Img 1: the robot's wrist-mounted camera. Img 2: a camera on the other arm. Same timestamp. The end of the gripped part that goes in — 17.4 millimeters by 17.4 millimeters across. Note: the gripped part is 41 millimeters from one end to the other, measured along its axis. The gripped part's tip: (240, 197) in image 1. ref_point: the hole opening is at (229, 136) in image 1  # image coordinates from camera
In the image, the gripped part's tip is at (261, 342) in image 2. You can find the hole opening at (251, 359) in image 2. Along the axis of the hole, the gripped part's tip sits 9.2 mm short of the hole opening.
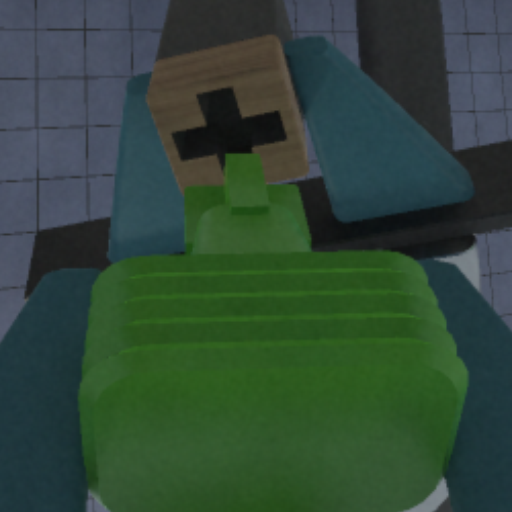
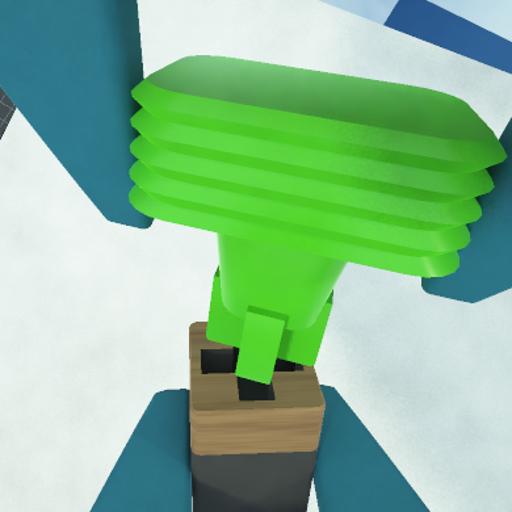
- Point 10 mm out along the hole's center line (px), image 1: (227, 174)
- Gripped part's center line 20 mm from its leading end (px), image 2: (283, 237)
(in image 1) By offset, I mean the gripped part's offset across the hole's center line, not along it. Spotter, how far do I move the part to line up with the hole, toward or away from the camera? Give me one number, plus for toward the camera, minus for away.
+5.0 mm
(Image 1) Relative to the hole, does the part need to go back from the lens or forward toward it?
Forward toward the lens, 5.0 mm.
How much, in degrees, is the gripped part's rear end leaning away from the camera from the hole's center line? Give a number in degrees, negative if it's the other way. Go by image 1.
-1
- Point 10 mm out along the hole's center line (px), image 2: (253, 316)
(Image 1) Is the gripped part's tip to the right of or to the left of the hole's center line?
Right
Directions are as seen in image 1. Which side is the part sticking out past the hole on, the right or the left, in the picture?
right
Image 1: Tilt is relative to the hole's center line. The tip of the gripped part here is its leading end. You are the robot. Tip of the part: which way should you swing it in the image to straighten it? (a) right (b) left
a
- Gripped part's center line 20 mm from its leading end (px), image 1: (253, 296)
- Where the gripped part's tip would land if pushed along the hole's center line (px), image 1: (241, 161)
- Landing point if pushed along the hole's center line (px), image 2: (258, 382)
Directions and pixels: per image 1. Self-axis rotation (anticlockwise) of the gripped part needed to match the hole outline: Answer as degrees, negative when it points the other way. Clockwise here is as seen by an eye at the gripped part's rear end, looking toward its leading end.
17
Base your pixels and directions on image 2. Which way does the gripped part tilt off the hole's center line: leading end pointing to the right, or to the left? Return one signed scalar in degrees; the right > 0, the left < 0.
-6
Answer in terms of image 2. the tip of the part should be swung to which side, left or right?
right
